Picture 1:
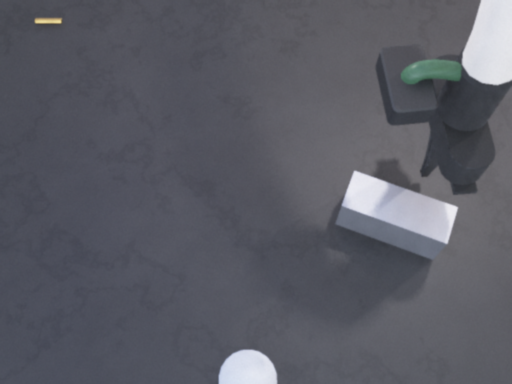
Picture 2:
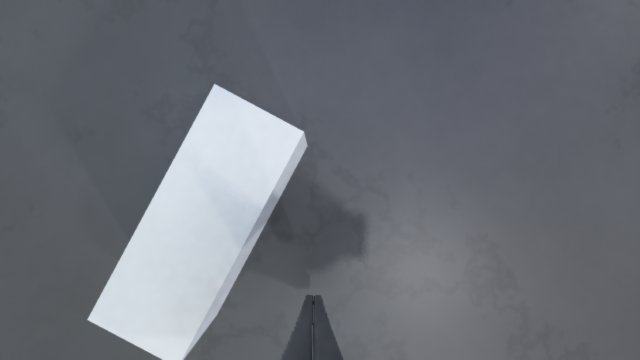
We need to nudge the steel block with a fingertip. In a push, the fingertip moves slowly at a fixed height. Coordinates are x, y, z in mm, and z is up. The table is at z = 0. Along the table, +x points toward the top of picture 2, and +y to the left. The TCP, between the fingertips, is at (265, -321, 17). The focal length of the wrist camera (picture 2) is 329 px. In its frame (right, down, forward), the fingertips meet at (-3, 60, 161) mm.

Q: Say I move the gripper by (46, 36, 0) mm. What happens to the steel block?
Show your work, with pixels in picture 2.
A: The push goes from (313, 301) to (240, 208).
In picture 2, it goes mostly up.
The center of mass is at (216, 218). Projected to the push's height, it's at (221, 216).
The push's line passes right of the center of mass.
Pushing up, right of the center of mass, turns it counterclockwise.
Answer: It slides, and turns counterclockwise by about 20° (seen from above).
